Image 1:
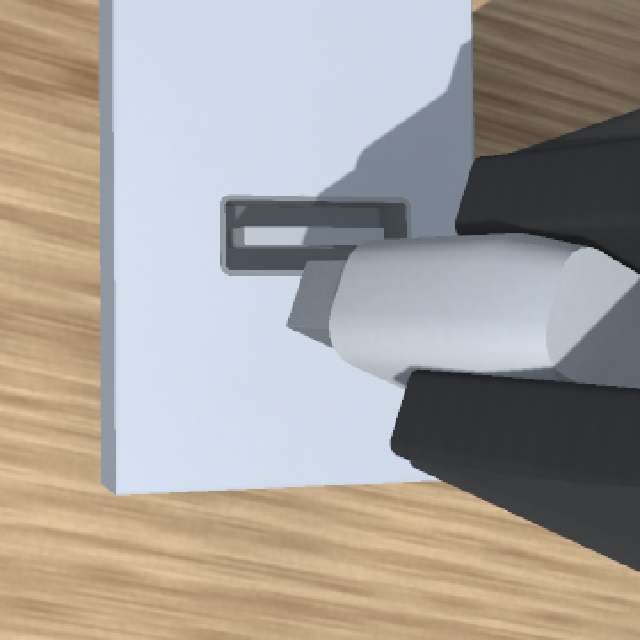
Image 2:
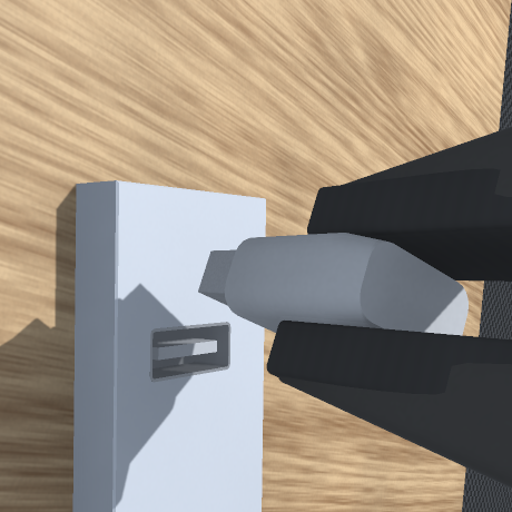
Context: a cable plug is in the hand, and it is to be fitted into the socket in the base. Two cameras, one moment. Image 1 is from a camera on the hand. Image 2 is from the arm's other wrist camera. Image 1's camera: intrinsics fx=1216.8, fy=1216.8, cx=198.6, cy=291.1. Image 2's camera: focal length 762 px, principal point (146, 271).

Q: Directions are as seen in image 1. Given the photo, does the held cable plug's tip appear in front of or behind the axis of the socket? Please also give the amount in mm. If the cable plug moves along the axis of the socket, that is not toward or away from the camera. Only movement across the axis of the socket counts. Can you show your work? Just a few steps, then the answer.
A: Image 1: tip at (371, 330), socket at (317, 235)
Image 2: tip at (251, 294), socket at (192, 350)
Let g be the gap along the axis, d the offset away from image 1's camera, and s the offset downward in image 1
s ≈ 10.2 mm
In image 1 it looks 3.7 mm out along the axis: 0.35 g + 0.93 d - 0.1 s = 3.7
In image 2 it looks 8.4 mm out along the axis: 0.79 g - 0.6 d - 0.13 s = 8.4
Solving: g = 12.6 mm, d = 0.3 mm
Answer: Behind, 0.3 mm

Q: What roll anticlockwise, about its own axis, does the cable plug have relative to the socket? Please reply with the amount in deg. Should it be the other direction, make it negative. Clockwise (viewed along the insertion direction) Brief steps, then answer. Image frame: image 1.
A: Across its tip, its midline runs from (361, 362) to (381, 298)
Matched to the socket, that would run from (371, 364) to (371, 295)
So it's rolled about 21° clockwise
Answer: -21

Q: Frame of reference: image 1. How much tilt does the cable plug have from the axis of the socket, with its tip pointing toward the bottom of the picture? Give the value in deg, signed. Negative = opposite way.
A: -2

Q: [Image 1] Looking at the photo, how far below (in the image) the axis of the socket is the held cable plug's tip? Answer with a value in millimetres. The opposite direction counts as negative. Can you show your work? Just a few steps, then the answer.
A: Tip at (371, 330), socket at (317, 235)
Gap along the axis ≈ 12.5 mm
Pushed straight in, it lands at (327, 328)
Its miss has a component of 92.8 px toward the bottom of the picture
Scale that way ≈ 9.14 px/mm
Offset = 92.8 / 9.14 = 10.2 mm
Answer: 10.2

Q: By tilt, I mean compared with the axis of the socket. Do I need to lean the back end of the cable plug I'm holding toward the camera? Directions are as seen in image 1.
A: Yes.

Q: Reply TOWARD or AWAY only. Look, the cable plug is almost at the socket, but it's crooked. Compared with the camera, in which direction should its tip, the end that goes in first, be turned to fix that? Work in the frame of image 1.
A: AWAY

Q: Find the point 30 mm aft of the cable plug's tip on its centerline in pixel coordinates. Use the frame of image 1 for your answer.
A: (617, 341)

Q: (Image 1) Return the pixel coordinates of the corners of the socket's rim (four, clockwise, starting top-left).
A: (225, 199), (406, 202), (406, 270), (225, 270)

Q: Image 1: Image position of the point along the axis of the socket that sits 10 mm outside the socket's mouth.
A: (351, 230)

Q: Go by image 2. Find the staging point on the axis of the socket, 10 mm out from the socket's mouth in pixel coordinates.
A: (241, 355)

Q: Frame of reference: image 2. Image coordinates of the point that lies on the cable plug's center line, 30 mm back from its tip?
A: (405, 301)

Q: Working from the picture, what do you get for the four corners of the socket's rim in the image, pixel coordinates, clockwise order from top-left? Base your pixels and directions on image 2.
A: (152, 332), (228, 324), (228, 366), (152, 379)

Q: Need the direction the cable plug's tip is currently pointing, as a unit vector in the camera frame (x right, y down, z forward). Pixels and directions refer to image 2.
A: [-0.52, 0.00, 0.85]

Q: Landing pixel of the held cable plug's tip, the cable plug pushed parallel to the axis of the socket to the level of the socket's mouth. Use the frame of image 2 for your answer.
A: (189, 291)

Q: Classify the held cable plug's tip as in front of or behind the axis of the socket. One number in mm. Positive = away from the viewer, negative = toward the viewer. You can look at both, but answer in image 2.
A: -2.1

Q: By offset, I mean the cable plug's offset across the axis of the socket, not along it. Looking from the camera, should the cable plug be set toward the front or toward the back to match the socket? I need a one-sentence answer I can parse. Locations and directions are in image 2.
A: It should be set toward the back.

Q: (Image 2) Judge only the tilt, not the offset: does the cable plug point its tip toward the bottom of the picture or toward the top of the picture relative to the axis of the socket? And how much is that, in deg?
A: Up, 1°
